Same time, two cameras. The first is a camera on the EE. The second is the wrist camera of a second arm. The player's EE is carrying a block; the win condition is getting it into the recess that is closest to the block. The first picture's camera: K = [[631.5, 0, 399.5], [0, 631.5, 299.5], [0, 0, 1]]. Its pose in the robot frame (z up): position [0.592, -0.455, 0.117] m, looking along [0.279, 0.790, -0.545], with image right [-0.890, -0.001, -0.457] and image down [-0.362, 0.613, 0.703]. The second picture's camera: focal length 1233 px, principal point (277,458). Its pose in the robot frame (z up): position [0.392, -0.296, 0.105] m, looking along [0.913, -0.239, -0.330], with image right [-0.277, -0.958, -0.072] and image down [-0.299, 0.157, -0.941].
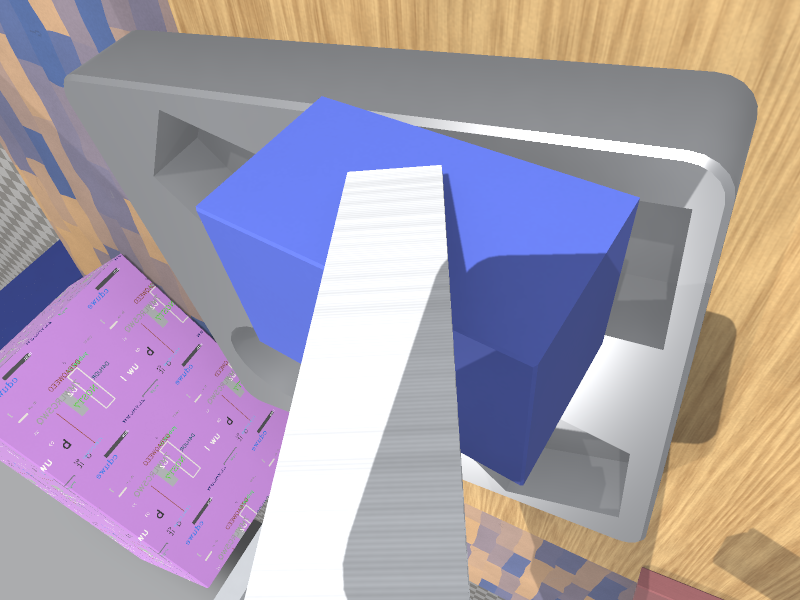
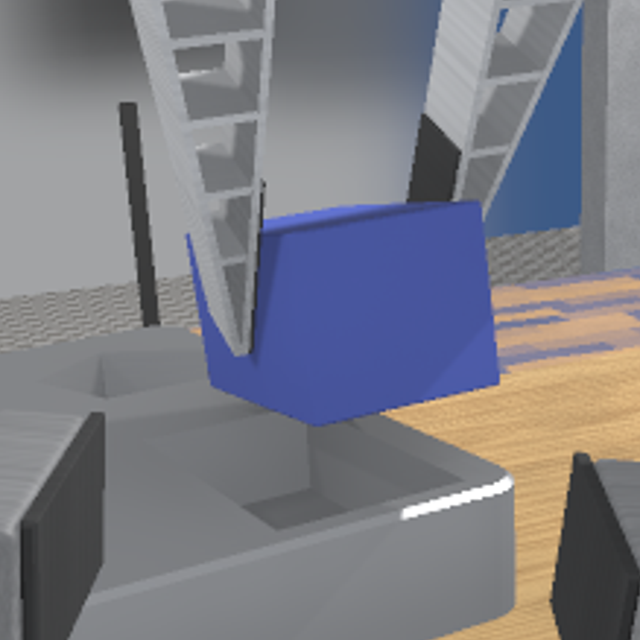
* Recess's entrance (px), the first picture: (523,255)
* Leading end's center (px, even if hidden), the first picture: (465,220)
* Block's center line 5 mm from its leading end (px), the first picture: (452,237)
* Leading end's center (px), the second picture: (343,386)
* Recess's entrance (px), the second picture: (292,459)
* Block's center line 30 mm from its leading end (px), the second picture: (322,237)
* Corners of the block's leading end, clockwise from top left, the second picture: (213,387), (363,355), (497,385), (316,427)
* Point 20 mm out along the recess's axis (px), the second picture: (285,359)
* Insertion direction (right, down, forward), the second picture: [0.07, 0.94, 0.33]
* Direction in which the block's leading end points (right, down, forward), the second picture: [0.15, 0.96, 0.24]
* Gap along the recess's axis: 9.9 mm
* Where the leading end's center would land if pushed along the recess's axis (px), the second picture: (345,433)
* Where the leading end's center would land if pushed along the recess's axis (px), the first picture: (486,188)

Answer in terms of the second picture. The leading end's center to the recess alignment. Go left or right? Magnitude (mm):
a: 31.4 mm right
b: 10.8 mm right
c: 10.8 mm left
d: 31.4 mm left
c

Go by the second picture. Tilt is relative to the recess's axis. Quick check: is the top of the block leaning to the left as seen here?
Yes.

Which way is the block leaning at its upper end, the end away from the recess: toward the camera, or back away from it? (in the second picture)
Back away from it

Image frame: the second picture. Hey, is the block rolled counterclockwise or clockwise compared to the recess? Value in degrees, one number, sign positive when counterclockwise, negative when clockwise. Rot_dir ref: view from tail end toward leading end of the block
-6

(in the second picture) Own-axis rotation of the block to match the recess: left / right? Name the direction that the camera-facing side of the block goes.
Right

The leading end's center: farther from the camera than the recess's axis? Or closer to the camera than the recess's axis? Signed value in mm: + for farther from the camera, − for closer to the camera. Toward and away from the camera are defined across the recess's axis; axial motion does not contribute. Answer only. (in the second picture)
13.9

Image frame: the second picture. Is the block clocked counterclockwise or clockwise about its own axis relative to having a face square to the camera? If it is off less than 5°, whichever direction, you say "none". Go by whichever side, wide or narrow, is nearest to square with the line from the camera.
Counterclockwise

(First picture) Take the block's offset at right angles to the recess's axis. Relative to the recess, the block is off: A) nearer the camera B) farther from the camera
A
